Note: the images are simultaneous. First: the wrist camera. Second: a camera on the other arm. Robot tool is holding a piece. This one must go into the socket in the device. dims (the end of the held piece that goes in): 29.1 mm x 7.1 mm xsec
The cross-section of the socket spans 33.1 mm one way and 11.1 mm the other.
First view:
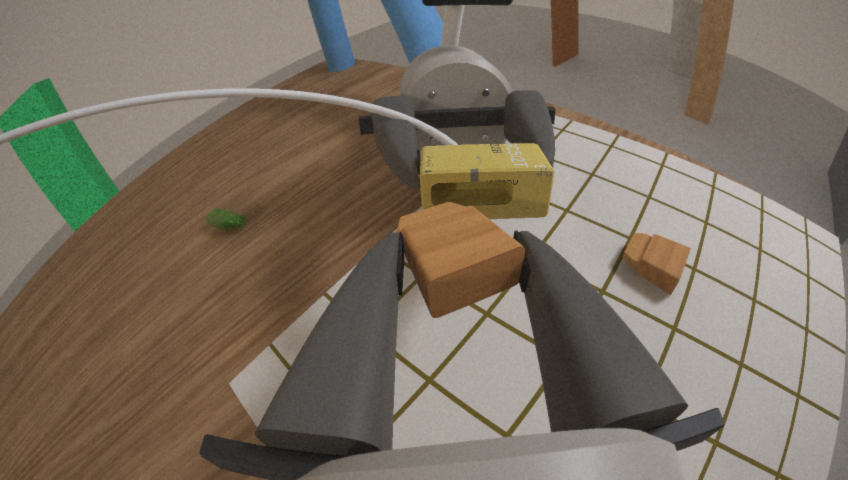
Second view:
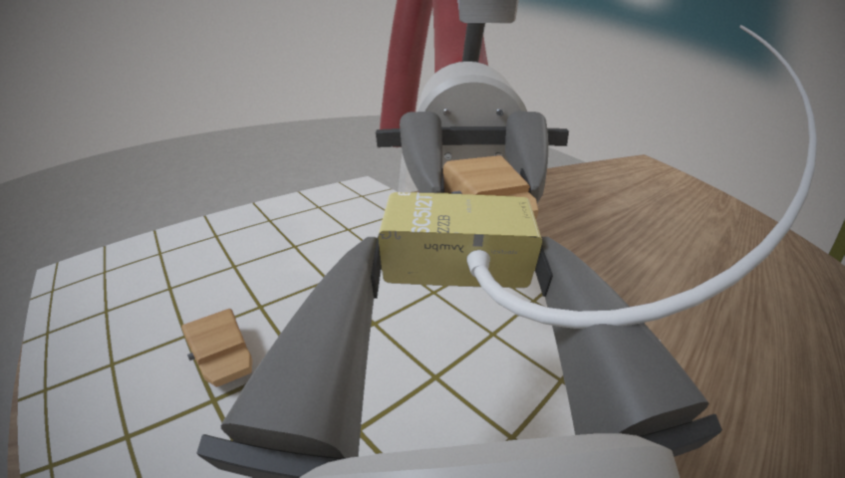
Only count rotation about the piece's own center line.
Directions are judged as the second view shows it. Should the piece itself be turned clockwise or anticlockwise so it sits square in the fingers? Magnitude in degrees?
5° anticlockwise
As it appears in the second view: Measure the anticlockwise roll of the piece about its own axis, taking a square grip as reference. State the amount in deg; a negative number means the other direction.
-5
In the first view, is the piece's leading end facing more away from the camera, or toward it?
away
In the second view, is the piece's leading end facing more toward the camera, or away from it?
toward
